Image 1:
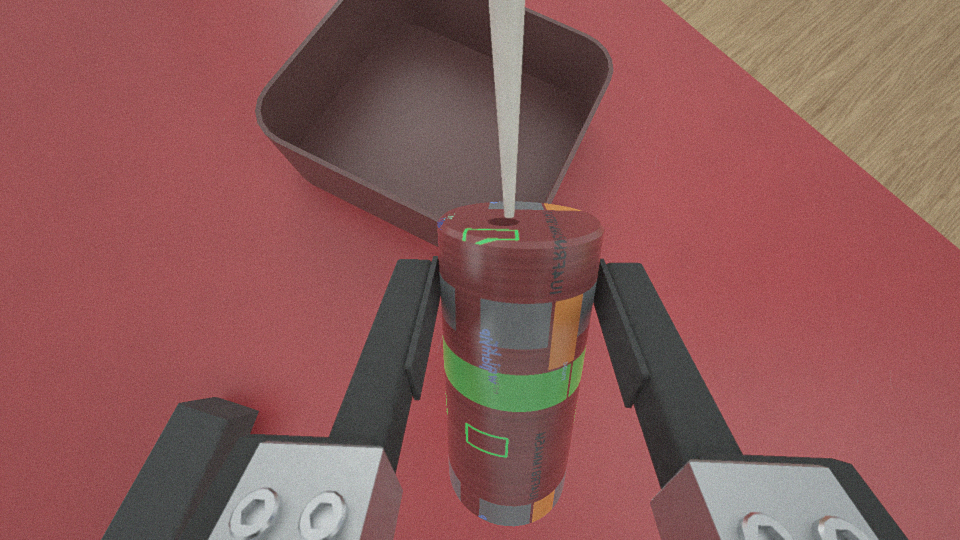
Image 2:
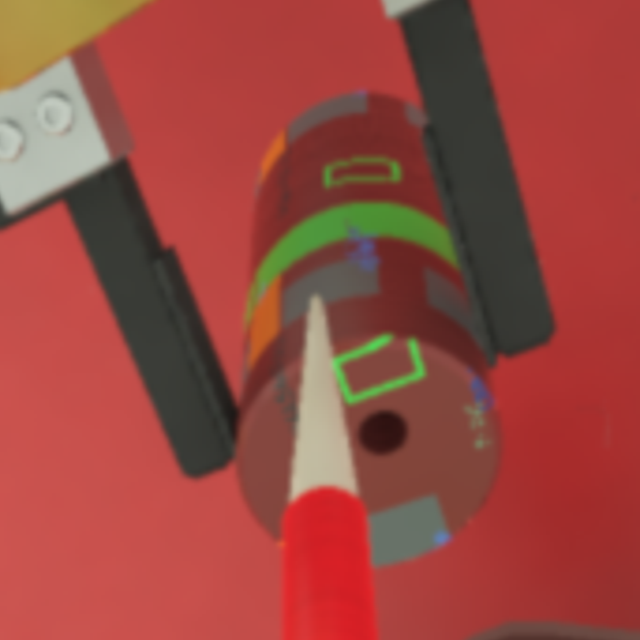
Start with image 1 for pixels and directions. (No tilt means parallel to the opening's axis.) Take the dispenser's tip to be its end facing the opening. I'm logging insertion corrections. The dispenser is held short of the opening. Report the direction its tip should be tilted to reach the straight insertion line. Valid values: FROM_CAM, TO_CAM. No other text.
TO_CAM
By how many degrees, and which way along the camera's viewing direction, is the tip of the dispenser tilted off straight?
6° away from the camera
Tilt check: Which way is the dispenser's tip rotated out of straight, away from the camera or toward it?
The tip is rotated 6° away from the camera.
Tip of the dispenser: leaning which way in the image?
Right
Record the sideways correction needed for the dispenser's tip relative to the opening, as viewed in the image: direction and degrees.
Left, 3°
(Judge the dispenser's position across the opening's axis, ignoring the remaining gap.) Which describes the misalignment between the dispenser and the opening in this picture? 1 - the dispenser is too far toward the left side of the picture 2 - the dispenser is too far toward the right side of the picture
2
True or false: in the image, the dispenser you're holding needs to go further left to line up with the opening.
True
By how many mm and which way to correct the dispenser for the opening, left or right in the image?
1 mm left
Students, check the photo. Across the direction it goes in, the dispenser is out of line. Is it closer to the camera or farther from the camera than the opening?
Closer
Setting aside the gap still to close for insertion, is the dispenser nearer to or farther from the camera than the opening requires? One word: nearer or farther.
nearer
